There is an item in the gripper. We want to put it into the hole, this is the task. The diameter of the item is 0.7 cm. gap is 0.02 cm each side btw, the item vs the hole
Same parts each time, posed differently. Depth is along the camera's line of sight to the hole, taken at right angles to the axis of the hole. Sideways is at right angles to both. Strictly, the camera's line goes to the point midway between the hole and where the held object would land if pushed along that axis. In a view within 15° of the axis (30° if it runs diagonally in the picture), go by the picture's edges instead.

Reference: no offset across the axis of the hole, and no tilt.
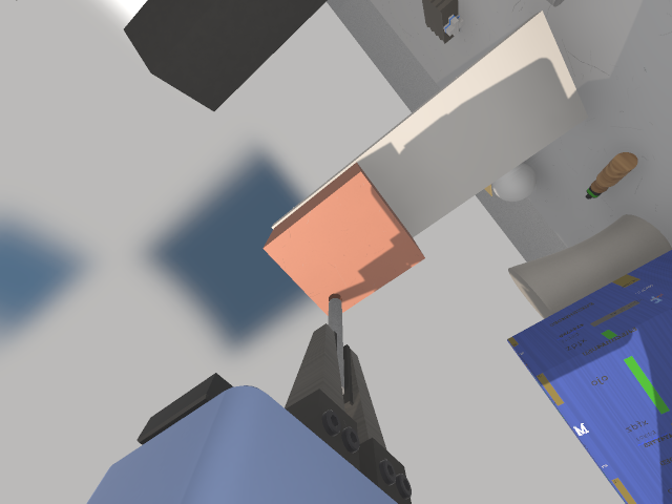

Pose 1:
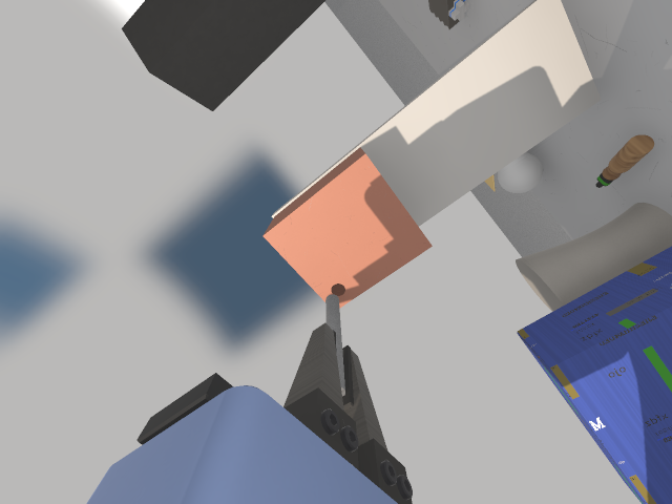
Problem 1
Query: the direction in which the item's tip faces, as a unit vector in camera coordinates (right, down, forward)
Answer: [-0.03, -0.45, 0.89]

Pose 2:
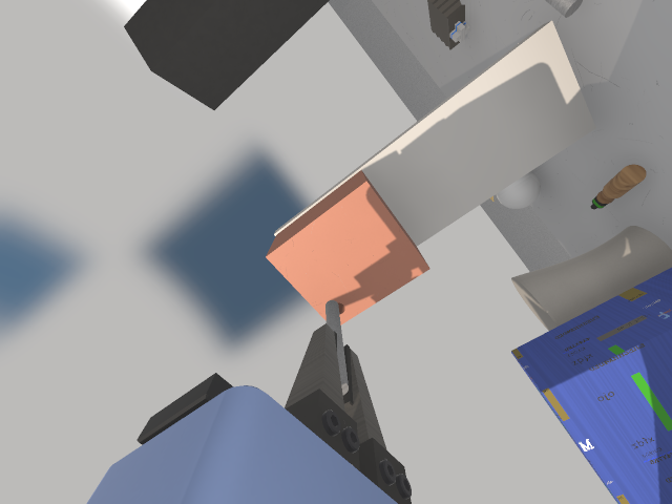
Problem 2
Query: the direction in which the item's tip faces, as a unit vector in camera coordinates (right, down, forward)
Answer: [-0.06, -0.36, 0.93]

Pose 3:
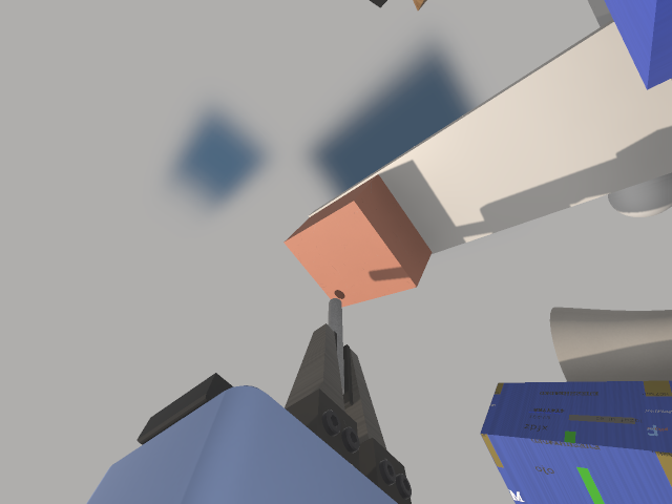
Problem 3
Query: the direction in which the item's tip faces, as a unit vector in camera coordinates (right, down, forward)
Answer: [0.00, -0.40, 0.92]
